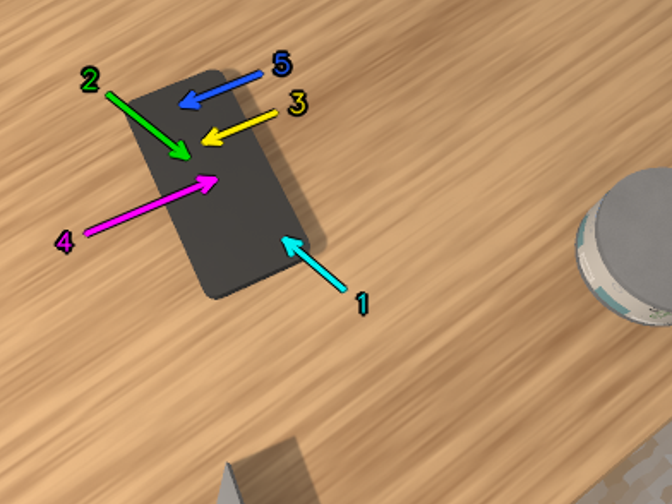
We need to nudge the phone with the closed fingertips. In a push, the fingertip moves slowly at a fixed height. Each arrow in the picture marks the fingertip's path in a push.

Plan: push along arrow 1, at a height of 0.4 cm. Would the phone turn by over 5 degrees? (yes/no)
no
